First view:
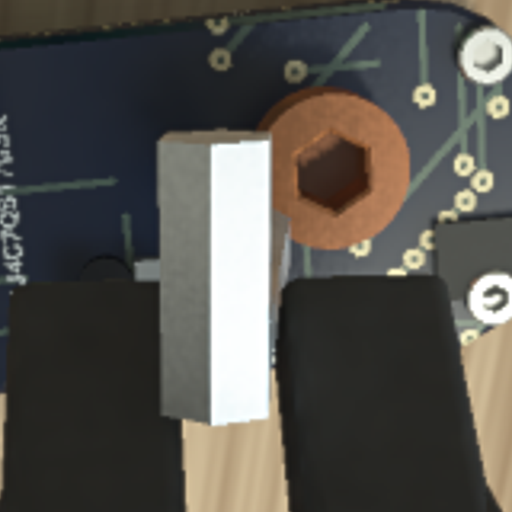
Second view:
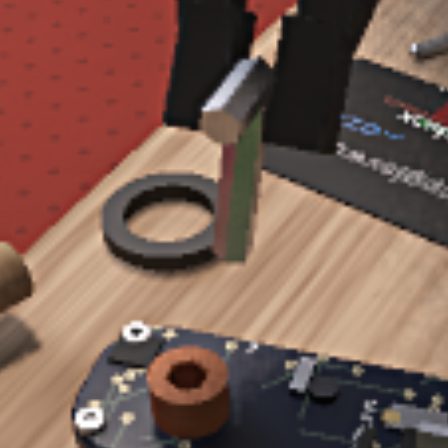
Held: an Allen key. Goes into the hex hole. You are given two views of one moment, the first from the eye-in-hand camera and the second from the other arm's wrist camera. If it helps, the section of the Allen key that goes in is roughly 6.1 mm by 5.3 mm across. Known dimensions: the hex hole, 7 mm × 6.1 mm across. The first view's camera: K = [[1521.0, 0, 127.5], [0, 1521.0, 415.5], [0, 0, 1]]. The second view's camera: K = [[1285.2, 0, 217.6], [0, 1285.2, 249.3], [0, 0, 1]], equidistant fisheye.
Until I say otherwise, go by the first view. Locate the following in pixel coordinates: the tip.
x=252, y=239

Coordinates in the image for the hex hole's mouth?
x=332, y=172

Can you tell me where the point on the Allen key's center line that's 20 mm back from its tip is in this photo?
x=231, y=303

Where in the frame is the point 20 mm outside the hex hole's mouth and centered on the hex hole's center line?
x=363, y=208

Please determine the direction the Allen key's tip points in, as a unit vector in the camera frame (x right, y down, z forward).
[0.14, -0.29, 0.95]

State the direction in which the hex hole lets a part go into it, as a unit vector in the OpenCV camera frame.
[0.01, -0.29, 0.96]

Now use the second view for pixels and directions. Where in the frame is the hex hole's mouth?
x=187, y=374

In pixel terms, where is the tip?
x=232, y=252

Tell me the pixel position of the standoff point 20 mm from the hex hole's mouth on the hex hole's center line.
x=179, y=284

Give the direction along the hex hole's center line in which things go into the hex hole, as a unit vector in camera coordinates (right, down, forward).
[0.04, 0.77, 0.63]

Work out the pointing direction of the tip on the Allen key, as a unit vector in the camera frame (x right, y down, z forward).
[-0.07, 0.74, 0.66]

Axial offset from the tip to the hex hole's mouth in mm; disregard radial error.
28 mm

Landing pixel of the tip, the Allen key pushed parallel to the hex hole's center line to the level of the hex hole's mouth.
x=238, y=385

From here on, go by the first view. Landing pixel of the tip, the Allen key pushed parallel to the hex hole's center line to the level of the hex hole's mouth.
x=230, y=181

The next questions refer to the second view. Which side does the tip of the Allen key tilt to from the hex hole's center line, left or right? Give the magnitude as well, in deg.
7° left

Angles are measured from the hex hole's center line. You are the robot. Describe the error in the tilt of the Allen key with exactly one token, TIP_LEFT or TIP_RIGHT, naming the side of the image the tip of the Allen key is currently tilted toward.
TIP_LEFT

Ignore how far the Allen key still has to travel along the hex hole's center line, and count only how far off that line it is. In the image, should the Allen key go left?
Yes

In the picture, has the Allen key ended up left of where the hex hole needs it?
No

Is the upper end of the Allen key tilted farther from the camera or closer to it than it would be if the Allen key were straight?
closer

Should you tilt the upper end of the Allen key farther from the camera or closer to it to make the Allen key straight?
farther

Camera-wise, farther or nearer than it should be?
Nearer

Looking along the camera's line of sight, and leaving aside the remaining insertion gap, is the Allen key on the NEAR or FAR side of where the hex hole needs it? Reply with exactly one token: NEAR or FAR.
NEAR
